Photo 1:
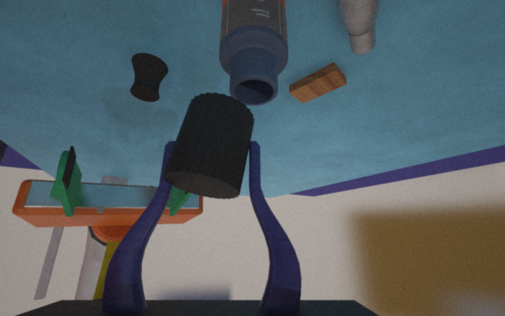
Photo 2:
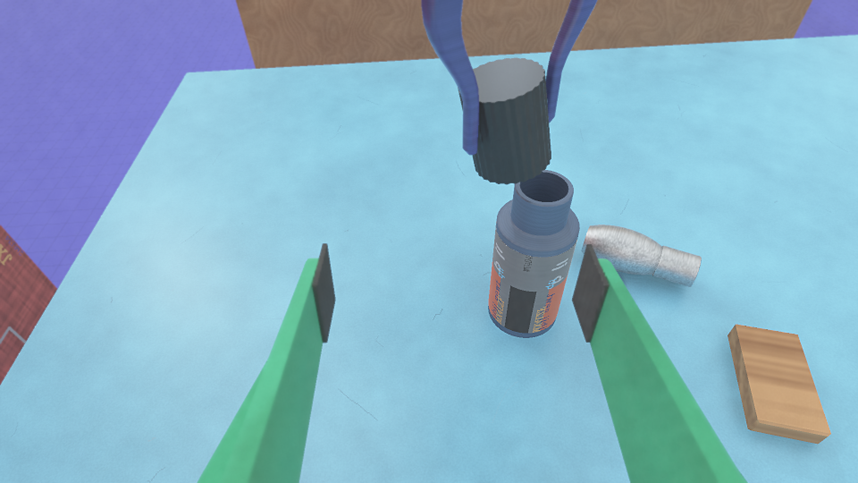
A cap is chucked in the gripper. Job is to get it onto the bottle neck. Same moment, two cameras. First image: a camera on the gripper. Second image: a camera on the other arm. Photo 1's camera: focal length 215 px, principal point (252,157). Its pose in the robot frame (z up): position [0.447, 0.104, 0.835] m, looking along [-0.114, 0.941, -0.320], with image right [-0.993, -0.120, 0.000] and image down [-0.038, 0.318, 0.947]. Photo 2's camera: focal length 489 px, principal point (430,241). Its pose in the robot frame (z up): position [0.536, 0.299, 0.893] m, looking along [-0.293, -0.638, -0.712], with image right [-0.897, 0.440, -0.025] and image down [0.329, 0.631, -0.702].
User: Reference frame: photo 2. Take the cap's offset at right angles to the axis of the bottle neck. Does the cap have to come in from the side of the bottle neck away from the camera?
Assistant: No
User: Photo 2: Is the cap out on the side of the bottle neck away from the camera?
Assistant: No
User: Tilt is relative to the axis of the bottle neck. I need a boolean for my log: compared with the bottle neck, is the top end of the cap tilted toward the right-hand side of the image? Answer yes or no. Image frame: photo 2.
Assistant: no
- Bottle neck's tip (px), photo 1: (253,92)
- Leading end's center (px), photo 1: (222,115)
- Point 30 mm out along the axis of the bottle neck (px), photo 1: (253,155)
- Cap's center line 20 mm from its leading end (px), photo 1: (209,159)
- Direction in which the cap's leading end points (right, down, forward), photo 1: [0.17, -0.89, 0.43]
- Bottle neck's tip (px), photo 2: (544,186)
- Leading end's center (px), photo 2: (512,159)
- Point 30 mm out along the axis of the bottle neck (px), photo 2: (556,116)
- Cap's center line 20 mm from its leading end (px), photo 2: (505,110)
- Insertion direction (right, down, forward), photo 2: [0.02, 0.70, 0.71]
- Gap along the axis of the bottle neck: 15 mm
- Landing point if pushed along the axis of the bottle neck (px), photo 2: (508,192)
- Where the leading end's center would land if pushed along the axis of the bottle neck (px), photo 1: (223,85)
